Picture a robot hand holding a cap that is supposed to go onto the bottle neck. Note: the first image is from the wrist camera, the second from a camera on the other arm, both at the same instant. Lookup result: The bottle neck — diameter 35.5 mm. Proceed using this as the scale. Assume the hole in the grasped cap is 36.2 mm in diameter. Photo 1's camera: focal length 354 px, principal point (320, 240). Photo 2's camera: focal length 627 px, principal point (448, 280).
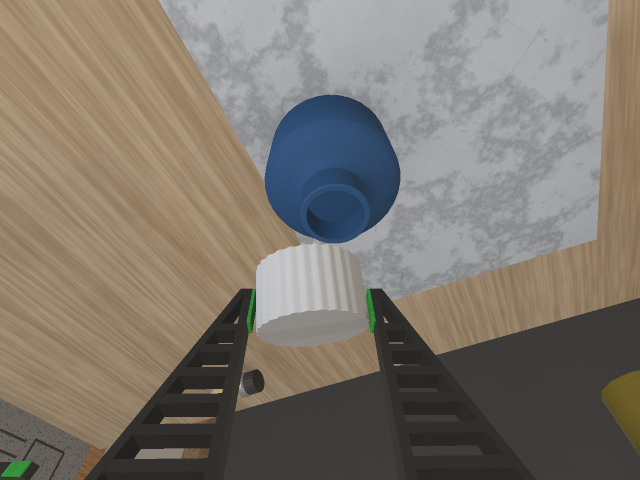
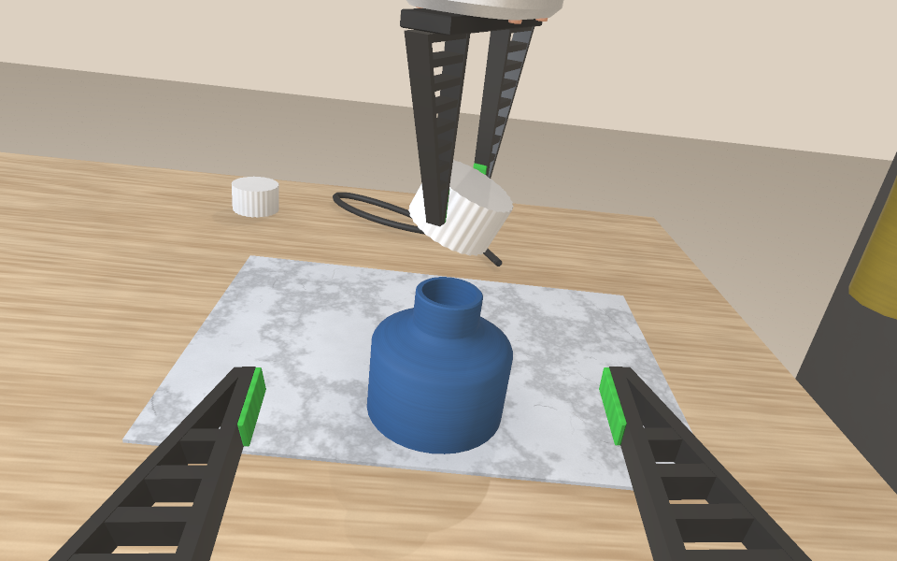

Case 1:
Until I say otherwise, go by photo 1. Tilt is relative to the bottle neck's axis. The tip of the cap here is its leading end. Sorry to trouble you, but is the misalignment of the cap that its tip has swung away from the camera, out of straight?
No
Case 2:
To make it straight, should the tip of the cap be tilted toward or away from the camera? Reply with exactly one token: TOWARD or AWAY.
AWAY
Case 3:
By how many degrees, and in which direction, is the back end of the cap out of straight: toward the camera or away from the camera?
22°, away from the camera
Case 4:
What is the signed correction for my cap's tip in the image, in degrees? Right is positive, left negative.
4°
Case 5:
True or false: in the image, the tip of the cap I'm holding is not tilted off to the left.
False
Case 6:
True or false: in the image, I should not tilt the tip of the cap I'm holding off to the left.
True
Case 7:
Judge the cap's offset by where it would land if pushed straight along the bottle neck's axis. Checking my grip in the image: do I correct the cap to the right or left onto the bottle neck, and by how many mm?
Right, 13.1 mm
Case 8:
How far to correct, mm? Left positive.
-13.1 mm
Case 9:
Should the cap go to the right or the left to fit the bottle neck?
It should go to the right.
